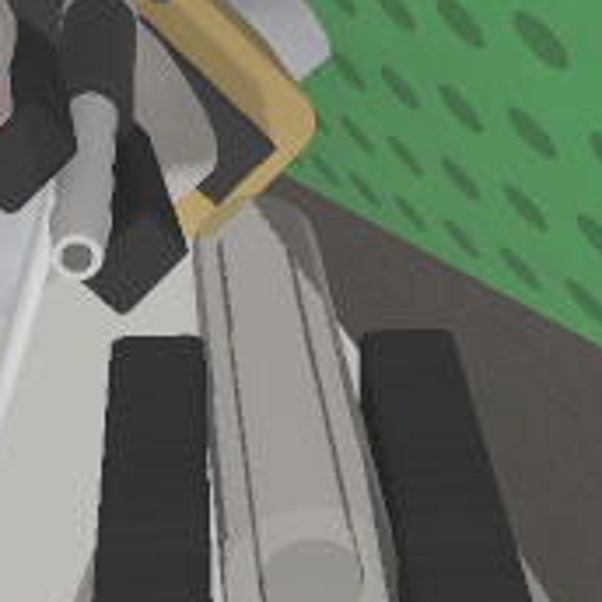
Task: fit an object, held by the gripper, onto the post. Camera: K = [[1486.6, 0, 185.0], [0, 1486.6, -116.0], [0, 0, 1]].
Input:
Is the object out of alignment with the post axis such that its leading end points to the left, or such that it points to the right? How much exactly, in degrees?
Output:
left, 1°
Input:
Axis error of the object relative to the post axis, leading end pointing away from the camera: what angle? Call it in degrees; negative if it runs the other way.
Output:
1
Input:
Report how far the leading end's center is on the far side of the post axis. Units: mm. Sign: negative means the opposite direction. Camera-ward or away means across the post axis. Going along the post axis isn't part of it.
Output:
-3.6
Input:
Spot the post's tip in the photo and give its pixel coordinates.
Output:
(76, 257)
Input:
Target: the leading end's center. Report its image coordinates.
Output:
(254, 250)
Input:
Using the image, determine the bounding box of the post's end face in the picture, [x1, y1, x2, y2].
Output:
[51, 234, 102, 280]
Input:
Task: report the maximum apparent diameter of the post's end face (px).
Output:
51 px
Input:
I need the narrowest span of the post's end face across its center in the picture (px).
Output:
45 px
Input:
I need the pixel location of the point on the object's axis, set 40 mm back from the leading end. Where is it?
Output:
(309, 570)
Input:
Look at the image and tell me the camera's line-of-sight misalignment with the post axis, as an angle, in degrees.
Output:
30°
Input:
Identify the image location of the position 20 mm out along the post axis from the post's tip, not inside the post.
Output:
(64, 390)
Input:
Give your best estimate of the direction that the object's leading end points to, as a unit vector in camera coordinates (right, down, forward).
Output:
[-0.04, -0.25, 0.97]
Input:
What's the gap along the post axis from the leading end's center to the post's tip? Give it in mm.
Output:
5.3 mm
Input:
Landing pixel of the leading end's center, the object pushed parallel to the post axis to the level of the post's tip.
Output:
(250, 219)
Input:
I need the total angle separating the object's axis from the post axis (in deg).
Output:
2°
